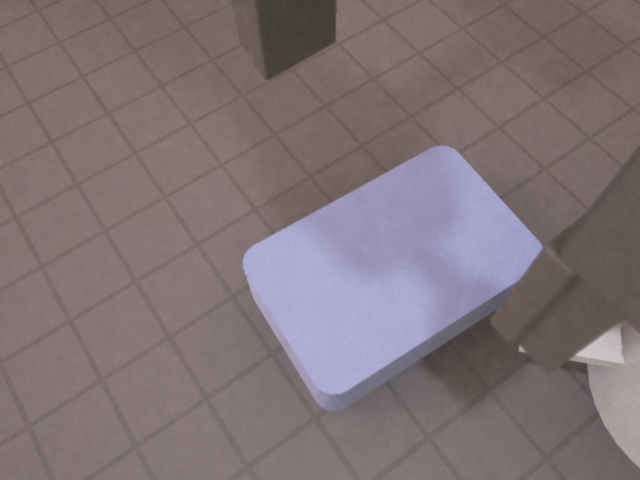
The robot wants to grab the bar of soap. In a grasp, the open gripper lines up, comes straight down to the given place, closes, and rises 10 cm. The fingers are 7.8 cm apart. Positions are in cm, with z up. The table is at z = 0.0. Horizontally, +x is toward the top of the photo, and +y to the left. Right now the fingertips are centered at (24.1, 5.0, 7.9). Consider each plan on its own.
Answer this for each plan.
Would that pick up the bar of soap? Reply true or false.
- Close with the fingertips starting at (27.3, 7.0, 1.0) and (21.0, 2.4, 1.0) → true
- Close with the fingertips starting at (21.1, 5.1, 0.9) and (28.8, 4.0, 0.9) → false
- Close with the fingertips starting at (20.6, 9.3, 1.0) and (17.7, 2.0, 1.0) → false
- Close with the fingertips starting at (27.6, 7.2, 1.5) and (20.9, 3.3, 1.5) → true
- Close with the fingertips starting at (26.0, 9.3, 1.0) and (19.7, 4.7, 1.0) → true
